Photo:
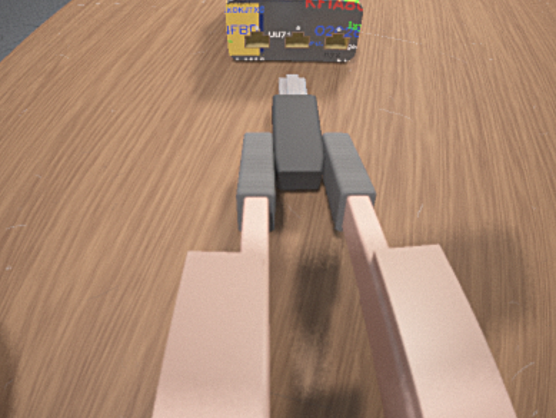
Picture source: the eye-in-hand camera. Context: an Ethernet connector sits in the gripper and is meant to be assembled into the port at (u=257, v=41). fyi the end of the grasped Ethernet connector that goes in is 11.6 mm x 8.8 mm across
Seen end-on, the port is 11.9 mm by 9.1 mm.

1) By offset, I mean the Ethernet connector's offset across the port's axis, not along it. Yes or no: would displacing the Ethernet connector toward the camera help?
Yes
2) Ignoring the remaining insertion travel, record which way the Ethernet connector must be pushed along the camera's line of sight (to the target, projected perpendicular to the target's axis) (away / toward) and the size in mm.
Toward, 3.4 mm
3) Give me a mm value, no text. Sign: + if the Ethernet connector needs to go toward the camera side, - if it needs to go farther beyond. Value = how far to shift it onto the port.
3.4
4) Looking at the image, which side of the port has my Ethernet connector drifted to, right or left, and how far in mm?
Right, 16.2 mm
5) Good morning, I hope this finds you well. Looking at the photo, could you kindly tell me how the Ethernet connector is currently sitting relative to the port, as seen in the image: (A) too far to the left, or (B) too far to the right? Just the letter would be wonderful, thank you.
B
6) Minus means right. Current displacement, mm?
-16.2 mm
